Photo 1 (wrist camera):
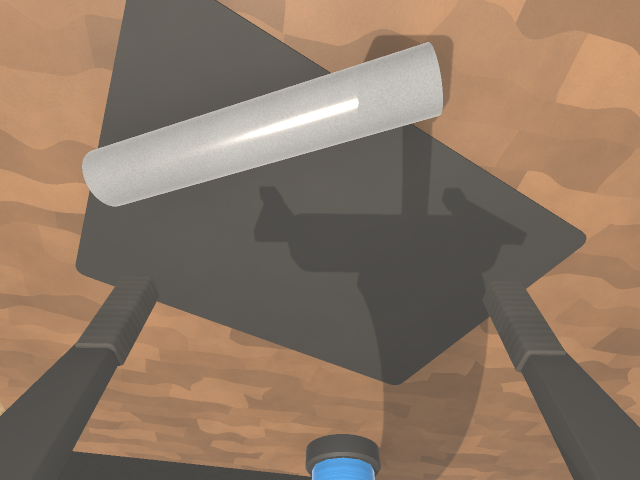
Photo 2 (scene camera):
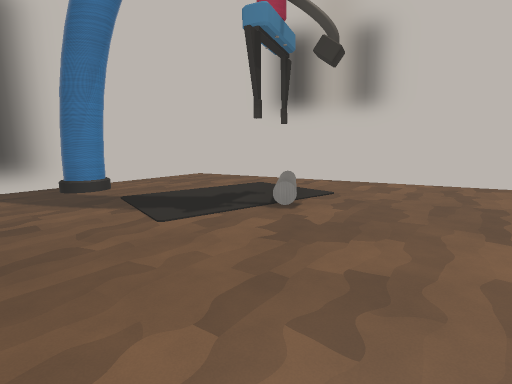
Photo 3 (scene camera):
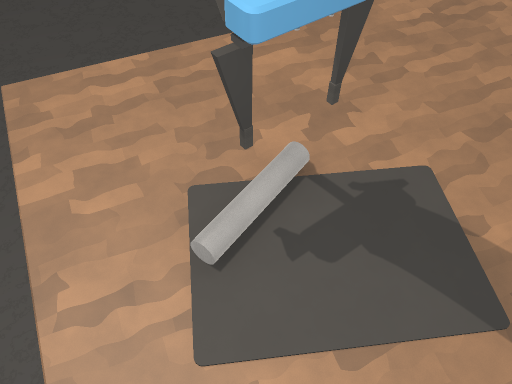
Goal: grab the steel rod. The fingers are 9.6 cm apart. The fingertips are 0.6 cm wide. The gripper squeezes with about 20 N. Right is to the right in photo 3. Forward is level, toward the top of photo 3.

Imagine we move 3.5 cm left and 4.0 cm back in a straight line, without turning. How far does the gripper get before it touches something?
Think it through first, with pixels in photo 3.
Path of the gripper's tip: (291, 122) to (254, 151)
Height above the table: 11.4 cm to 11.4 cm
Nothing is in the way.
Answer: All the way
